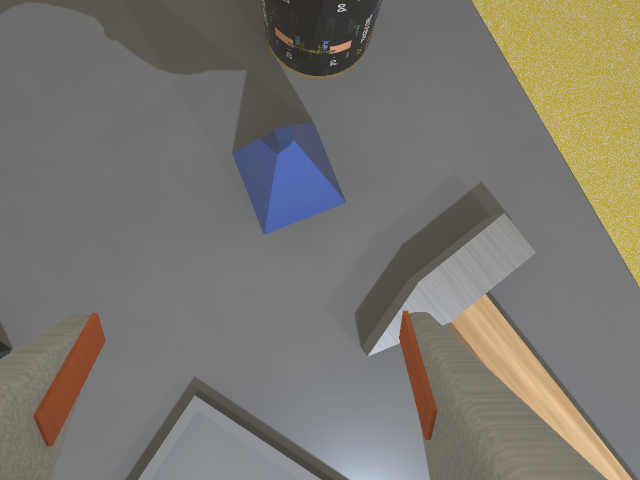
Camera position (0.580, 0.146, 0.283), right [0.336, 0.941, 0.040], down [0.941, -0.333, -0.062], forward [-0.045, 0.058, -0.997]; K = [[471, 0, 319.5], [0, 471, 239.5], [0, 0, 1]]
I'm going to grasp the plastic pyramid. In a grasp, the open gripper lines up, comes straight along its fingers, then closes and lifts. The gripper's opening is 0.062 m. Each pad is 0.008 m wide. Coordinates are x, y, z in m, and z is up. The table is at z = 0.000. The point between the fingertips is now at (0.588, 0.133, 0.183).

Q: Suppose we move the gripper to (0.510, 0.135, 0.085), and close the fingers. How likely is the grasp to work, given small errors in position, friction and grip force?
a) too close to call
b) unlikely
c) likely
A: a

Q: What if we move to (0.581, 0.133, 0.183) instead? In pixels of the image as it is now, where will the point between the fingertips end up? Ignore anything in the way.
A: (243, 296)

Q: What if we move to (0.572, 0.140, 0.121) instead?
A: (276, 253)

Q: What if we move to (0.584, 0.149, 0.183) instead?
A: (323, 283)
